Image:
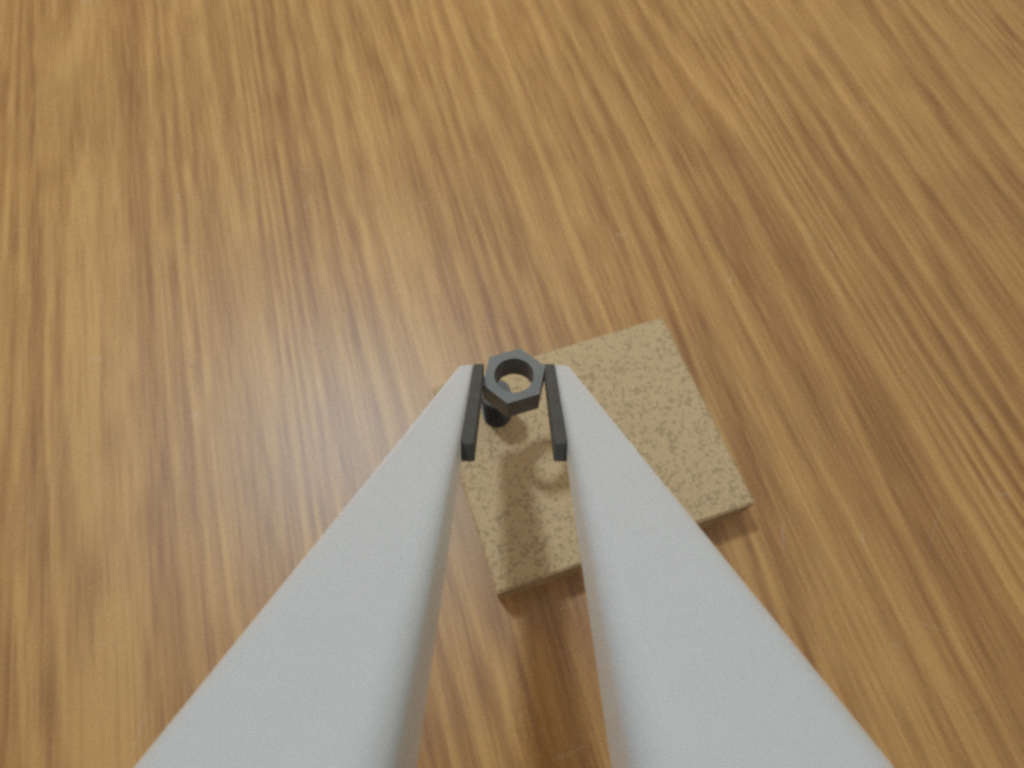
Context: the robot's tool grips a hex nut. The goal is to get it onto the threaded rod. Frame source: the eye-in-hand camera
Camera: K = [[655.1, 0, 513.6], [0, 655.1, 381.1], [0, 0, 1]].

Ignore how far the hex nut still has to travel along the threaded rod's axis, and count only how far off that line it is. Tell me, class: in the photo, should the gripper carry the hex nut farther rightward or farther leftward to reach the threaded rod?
It should carry it farther leftward.
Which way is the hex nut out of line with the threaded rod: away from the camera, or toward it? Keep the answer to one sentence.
It is out of line toward the camera.
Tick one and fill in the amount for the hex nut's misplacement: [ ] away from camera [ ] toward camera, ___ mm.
Toward camera, 4.7 mm
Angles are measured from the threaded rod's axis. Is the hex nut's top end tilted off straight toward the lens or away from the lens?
Away from the lens, 7 degrees.
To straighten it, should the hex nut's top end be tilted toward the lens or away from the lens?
Toward the lens, 7 degrees.
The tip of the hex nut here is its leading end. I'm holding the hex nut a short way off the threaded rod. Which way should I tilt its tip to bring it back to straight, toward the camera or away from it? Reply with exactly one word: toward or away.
away
